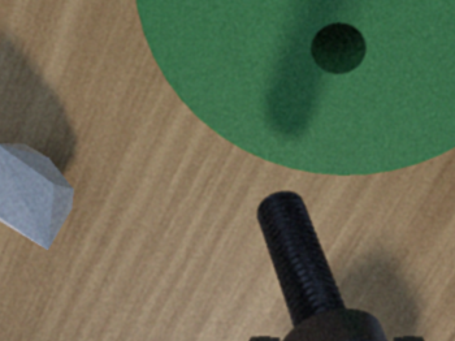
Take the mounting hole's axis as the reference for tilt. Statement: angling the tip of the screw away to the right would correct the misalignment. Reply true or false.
true

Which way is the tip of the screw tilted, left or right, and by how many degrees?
Left, 14 degrees

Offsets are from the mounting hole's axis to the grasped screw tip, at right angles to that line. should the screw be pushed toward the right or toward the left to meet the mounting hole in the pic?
toward the right

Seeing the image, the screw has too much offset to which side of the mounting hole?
The left

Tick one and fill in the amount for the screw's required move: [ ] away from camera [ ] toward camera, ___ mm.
Toward camera, 23 mm

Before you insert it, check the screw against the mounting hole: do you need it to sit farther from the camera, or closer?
Closer

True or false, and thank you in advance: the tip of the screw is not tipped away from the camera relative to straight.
True

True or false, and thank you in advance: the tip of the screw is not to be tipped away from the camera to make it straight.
False
